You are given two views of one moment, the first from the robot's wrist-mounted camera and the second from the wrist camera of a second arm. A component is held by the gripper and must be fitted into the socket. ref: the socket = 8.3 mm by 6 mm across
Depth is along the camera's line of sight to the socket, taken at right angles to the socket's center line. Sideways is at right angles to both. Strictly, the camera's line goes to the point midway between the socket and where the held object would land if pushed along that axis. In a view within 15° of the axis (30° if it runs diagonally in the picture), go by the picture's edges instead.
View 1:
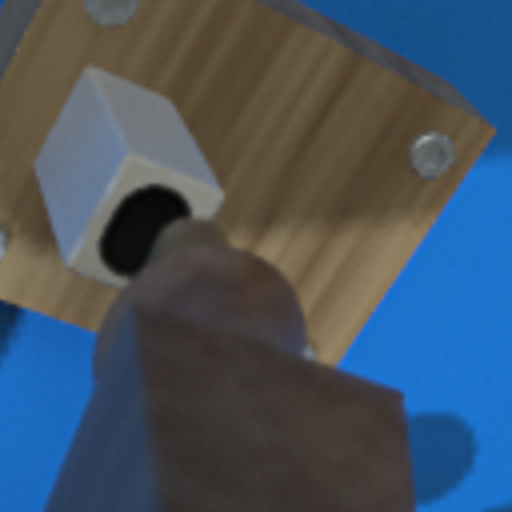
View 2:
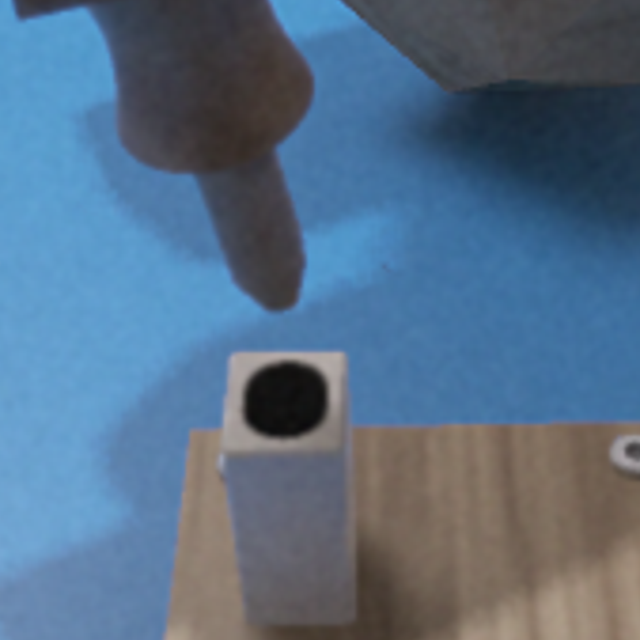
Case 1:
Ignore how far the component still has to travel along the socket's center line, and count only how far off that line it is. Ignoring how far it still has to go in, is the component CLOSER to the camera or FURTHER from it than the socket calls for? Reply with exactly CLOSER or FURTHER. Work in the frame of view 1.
CLOSER
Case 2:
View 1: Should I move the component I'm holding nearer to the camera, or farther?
I should move it farther.
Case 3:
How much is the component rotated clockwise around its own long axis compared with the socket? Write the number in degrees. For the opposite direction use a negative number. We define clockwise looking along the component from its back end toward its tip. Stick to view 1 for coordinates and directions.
-7
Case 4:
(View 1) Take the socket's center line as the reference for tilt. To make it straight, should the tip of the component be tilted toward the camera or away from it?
The tip should be tilted 7° toward the camera.
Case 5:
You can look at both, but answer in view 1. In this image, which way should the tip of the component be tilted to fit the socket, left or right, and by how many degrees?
Left, 7 degrees
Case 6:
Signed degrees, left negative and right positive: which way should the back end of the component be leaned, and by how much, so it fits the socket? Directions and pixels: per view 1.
+7°
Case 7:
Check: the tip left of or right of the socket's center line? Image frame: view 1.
Right
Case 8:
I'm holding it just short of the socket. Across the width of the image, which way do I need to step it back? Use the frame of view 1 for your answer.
To the left.
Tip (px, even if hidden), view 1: (184, 245)
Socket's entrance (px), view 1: (145, 232)
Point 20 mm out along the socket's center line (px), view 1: (199, 359)
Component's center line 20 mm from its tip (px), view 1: (201, 372)
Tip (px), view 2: (279, 293)
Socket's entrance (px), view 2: (285, 399)
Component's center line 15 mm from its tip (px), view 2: (225, 132)
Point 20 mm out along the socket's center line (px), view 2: (265, 190)
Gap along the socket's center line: 8 mm
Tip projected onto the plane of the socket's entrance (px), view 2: (286, 371)
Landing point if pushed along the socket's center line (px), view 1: (163, 200)
